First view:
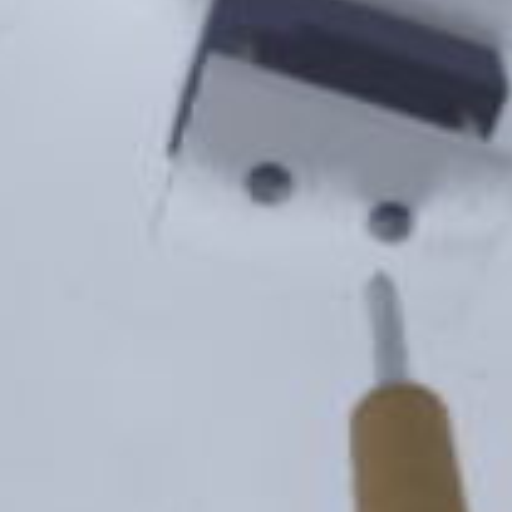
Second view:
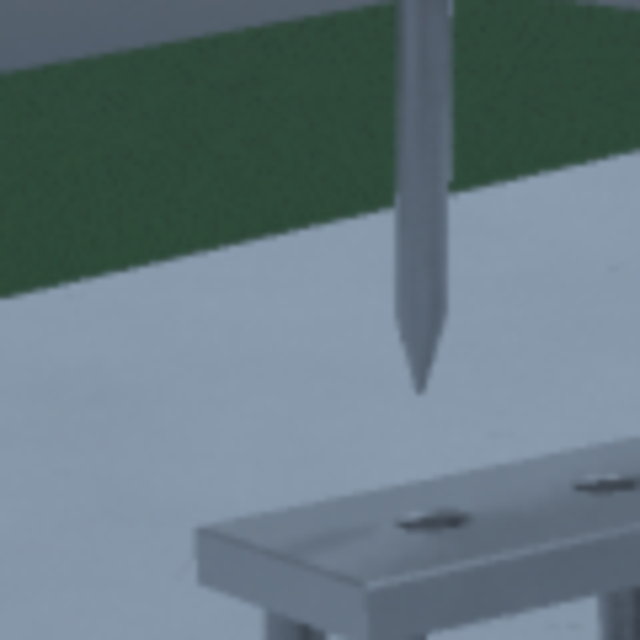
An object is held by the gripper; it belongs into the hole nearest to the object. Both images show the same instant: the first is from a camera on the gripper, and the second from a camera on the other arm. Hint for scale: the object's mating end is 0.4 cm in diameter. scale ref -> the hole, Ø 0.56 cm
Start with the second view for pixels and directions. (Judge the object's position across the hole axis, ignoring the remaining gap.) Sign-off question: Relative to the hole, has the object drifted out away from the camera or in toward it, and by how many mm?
Out away from the camera, 3 mm
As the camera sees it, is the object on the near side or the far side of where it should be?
the far side
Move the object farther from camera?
No
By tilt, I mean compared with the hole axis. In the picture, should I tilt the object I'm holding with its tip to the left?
No
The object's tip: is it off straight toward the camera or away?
Away, by 4°.
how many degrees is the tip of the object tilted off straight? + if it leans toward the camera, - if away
-4°
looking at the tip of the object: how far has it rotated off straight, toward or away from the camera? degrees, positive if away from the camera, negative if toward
+4°
